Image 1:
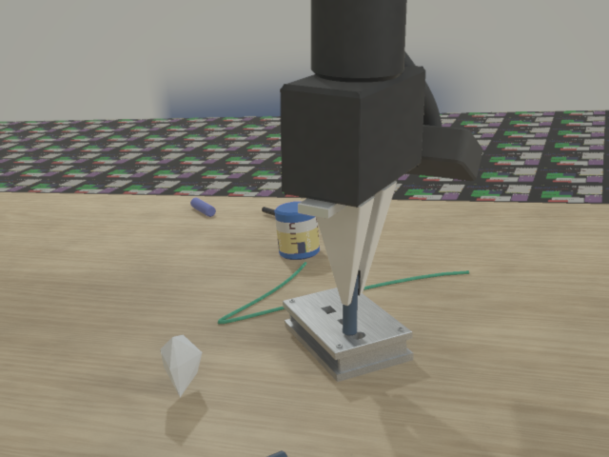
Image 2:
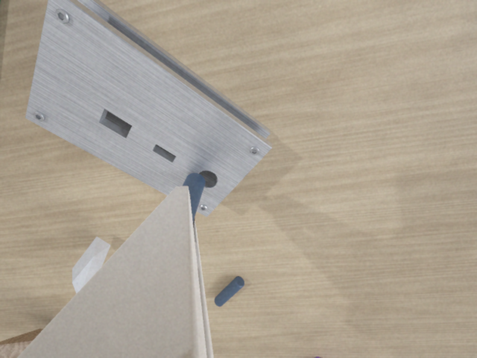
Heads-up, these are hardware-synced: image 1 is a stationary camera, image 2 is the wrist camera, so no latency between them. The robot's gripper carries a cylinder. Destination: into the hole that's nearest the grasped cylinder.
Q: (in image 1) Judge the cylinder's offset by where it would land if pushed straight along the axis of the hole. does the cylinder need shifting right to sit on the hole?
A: yes

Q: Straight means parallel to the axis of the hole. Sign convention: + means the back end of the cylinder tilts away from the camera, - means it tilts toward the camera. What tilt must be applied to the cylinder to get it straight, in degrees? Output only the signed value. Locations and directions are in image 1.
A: -5

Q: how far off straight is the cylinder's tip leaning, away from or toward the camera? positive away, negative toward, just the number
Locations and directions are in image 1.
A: -5°

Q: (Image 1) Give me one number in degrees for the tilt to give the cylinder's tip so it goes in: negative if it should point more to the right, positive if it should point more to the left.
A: -5°

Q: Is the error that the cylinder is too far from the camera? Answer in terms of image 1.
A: Yes

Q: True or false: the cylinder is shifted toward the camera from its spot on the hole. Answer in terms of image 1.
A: False
